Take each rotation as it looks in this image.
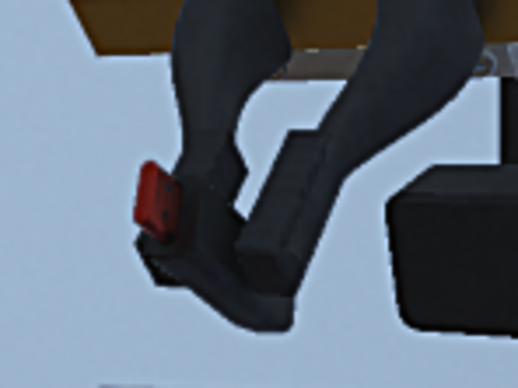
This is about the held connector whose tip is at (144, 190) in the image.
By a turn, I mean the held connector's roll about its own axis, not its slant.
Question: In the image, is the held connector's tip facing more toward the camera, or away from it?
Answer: Toward
